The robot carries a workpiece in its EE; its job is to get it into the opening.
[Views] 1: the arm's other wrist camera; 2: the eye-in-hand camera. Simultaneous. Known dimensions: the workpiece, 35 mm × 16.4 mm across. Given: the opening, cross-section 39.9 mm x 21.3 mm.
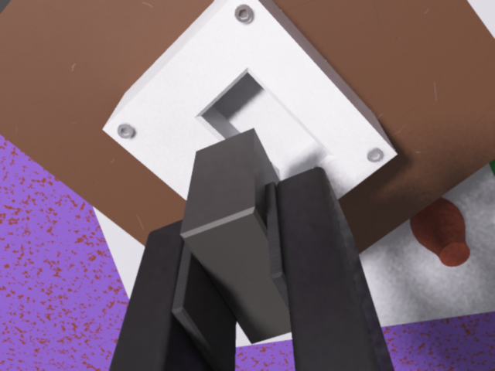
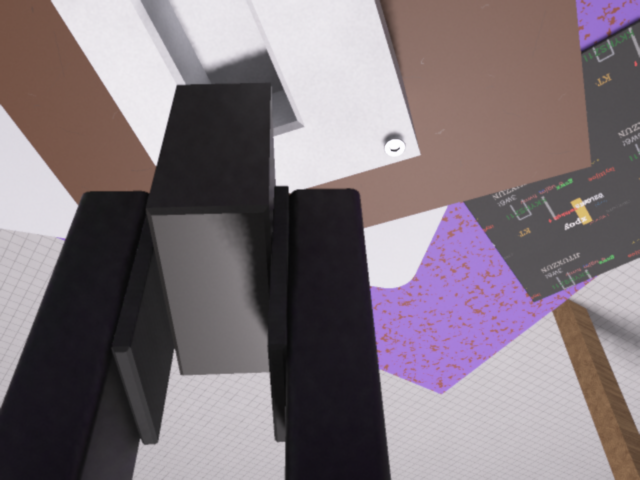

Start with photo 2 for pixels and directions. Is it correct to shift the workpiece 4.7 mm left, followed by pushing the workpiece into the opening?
Not yet. Tilt the workpiece's rear end 2° farther from the camera, pivoting on its leading end. Twist it 19° counterclockwise, as seen from its rear end. Then make that move, and push it straight in.
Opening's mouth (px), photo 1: (266, 137)
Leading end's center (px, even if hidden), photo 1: (252, 190)
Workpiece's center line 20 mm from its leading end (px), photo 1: (252, 235)
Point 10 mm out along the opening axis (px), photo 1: (267, 150)
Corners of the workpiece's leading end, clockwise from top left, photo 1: (200, 151), (252, 129), (300, 227), (252, 244)
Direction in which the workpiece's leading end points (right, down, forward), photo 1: [0.01, -0.52, 0.85]
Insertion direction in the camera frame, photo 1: [0.00, -0.49, 0.87]
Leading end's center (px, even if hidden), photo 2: (232, 165)
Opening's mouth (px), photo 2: (223, 67)
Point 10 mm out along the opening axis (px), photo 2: (219, 89)
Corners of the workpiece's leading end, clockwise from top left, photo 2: (181, 86), (266, 84), (274, 231), (202, 233)
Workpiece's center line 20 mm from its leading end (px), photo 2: (226, 230)
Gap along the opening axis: 35.6 mm
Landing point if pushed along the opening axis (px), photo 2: (243, 74)
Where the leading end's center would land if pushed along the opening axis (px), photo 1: (251, 137)
